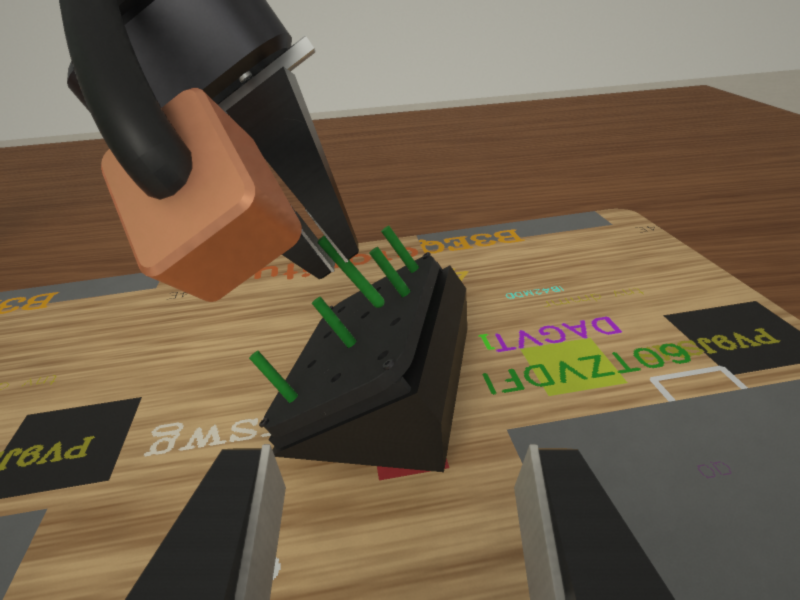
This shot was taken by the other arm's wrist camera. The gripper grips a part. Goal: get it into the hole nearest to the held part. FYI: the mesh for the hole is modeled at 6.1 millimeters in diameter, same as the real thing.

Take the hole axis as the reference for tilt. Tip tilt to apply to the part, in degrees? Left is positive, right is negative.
+4°
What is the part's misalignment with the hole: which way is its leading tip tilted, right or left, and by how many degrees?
Right, 4 degrees
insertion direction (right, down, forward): [0.57, 0.76, 0.32]
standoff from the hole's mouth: 12 mm
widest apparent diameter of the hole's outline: 13 px
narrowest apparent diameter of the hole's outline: 4 px
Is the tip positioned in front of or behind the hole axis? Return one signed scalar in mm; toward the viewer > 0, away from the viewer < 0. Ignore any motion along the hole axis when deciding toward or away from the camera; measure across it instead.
+5
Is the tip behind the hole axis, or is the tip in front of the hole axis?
in front
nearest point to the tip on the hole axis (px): (380, 302)
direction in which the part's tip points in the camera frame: [0.61, 0.70, 0.36]
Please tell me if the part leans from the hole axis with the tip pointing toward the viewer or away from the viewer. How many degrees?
away, 2°
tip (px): (382, 306)
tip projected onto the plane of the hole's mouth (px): (396, 325)
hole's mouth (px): (395, 321)
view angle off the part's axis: 70°
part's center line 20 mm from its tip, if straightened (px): (356, 272)
